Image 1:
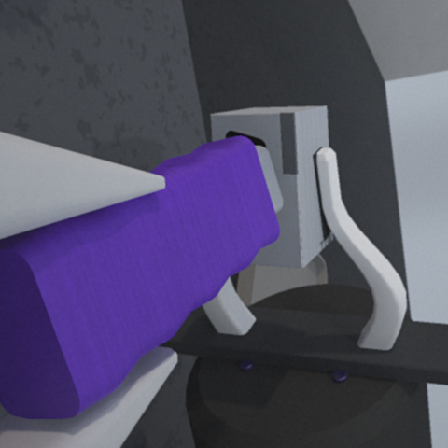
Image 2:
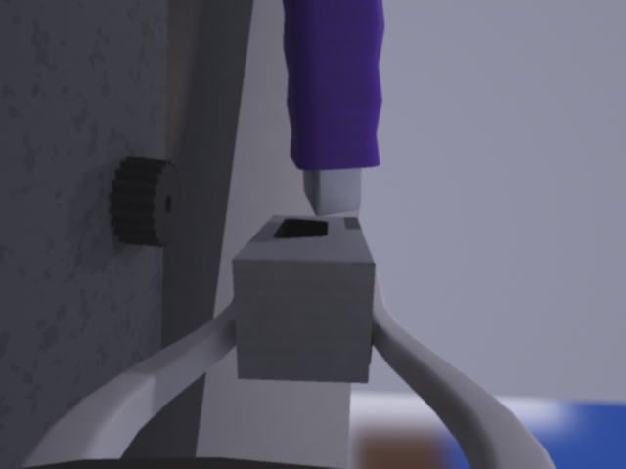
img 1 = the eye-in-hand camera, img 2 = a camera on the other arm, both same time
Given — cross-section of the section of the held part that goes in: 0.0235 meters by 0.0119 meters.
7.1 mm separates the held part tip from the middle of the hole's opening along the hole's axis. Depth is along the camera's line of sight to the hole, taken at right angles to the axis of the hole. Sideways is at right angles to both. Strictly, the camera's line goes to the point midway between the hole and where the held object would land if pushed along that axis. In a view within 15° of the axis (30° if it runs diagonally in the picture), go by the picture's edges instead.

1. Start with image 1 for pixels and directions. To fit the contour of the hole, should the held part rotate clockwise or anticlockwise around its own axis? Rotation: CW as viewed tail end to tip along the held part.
clockwise
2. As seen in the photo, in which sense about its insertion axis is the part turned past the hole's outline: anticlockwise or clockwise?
anticlockwise
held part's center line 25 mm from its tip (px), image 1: (203,215)
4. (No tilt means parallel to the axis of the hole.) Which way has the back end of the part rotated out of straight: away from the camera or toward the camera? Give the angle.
Away from the camera, 5°
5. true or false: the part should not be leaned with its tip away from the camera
false
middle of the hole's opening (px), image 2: (303,227)
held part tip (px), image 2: (331,202)
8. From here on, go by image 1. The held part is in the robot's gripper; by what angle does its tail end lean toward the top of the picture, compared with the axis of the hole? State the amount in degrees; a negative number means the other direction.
-6
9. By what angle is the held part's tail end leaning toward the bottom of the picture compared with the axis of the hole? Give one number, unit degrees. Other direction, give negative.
6
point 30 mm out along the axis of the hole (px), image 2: (304,108)
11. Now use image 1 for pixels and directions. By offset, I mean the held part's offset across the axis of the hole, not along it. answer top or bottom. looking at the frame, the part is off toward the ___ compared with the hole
bottom
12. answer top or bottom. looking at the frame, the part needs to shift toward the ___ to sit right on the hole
top
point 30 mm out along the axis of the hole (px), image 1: (184,196)
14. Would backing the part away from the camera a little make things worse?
No
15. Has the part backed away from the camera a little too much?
No
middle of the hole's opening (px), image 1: (247,172)
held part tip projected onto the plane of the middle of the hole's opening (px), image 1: (270,174)
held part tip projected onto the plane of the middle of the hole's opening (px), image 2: (330,228)
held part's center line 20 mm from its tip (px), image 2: (329,121)
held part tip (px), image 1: (258,179)
